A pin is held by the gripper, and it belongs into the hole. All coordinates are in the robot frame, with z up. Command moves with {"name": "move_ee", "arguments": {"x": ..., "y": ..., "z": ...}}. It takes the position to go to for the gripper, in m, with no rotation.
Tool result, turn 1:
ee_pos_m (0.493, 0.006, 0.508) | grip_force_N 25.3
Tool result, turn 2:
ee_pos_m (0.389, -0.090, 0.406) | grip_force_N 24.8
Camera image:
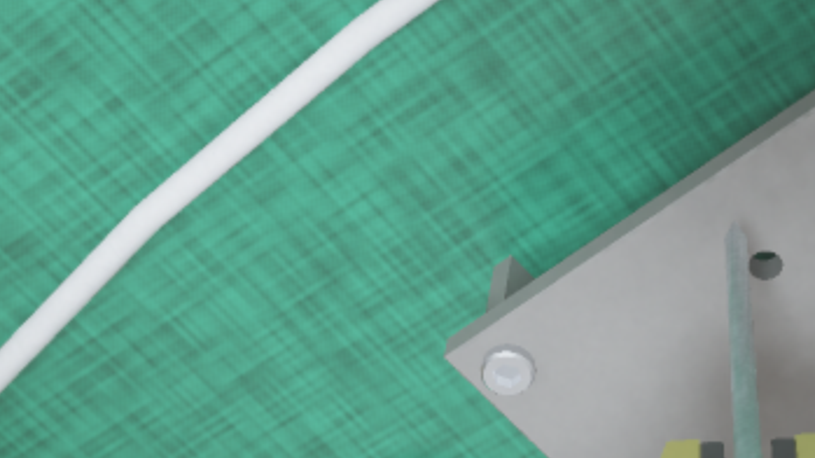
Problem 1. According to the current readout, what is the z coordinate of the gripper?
0.406
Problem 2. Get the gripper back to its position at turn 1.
{"name": "move_ee", "arguments": {"x": 0.493, "y": 0.006, "z": 0.508}}
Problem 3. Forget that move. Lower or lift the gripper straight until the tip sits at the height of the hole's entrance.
{"name": "move_ee", "arguments": {"x": 0.389, "y": -0.090, "z": 0.404}}
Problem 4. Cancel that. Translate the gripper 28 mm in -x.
{"name": "move_ee", "arguments": {"x": 0.361, "y": -0.090, "z": 0.406}}
